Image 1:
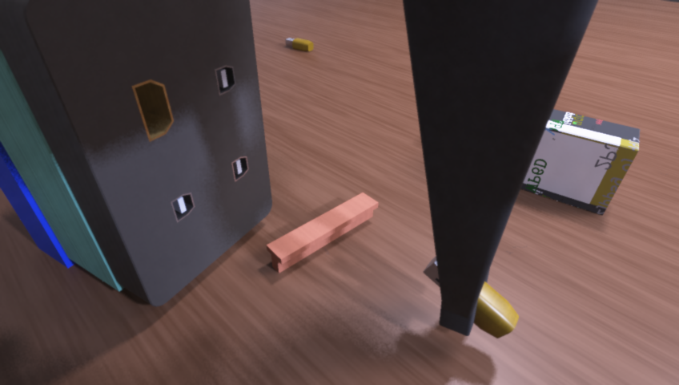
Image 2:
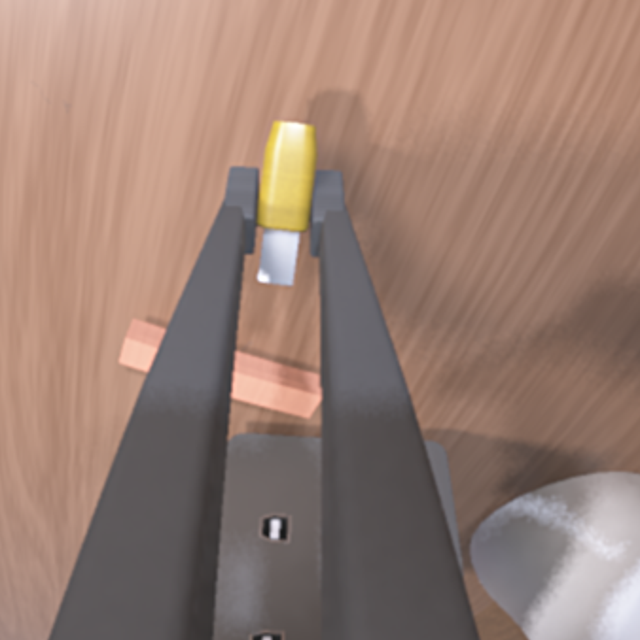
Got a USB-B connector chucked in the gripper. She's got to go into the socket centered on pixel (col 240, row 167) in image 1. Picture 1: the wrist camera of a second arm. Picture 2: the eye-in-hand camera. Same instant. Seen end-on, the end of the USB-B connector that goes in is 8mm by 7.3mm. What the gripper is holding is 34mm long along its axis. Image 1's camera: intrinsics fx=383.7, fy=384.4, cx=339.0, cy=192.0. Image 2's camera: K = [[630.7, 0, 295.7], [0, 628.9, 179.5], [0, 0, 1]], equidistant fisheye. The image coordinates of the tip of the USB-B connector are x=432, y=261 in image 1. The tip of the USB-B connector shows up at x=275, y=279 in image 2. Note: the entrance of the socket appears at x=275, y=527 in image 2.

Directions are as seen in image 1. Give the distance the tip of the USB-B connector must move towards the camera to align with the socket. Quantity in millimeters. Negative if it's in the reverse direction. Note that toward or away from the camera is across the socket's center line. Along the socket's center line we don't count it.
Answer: 10.7
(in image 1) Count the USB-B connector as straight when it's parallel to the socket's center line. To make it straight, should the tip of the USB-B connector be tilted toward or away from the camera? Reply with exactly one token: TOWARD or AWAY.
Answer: AWAY
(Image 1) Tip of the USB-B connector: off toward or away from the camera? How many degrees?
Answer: Toward, 15°
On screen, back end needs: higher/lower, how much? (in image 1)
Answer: Higher, 20°
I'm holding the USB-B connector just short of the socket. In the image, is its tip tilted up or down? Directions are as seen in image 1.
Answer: Up
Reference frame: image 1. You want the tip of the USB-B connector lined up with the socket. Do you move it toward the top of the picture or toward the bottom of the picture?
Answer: up
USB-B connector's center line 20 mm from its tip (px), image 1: x=475, y=299
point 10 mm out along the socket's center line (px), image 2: x=275, y=512
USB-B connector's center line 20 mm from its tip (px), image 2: x=286, y=189
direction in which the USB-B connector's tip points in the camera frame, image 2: [-0.12, 0.99, 0.09]
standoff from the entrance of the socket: 88.3 mm
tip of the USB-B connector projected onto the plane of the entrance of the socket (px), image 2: x=268, y=493
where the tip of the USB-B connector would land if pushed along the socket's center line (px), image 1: x=248, y=187
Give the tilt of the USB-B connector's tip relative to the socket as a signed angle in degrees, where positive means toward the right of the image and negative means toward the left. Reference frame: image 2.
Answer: -5°
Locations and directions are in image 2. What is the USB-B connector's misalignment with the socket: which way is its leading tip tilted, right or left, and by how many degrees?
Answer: Left, 5 degrees
